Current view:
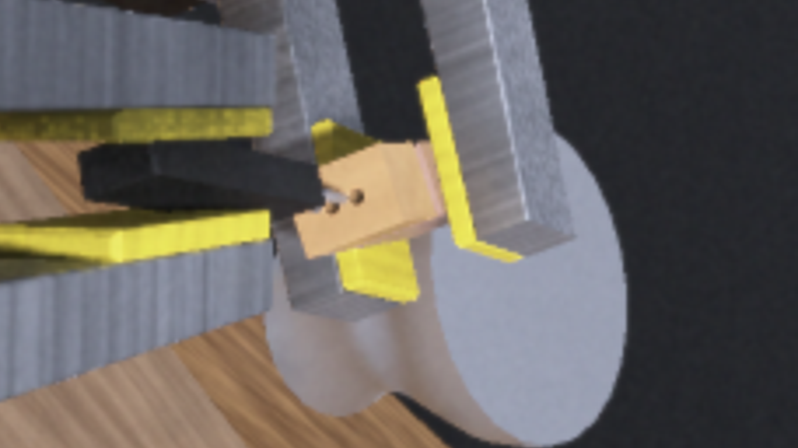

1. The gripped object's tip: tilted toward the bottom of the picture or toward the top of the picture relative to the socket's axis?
Down

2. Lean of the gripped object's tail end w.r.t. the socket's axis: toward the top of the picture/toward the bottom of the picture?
Up

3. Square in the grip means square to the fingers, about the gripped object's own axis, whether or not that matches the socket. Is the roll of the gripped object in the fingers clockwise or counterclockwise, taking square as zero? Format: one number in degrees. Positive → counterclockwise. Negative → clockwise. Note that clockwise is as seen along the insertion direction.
18

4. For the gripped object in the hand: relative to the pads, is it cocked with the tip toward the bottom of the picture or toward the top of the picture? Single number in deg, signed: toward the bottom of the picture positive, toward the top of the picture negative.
10

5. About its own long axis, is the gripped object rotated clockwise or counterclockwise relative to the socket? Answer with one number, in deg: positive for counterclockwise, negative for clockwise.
-3

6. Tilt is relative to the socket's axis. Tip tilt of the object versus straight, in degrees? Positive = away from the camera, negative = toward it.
-2°

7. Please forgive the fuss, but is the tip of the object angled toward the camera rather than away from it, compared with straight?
Yes

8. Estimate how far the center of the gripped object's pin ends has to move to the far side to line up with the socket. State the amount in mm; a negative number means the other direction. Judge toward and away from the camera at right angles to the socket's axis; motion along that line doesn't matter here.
0.0

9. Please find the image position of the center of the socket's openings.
(342, 201)

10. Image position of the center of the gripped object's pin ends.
(330, 203)

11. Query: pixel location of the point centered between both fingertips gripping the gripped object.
(208, 171)

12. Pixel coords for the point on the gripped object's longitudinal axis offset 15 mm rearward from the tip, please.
(233, 185)

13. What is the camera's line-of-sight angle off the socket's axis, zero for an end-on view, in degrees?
27 degrees

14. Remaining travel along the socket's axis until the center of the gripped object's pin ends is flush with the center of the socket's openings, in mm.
2.3 mm

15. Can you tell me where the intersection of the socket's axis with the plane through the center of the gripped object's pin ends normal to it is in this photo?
(330, 203)

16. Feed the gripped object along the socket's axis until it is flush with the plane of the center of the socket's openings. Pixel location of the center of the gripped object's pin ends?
(342, 201)

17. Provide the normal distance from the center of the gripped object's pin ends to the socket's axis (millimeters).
0.0 mm
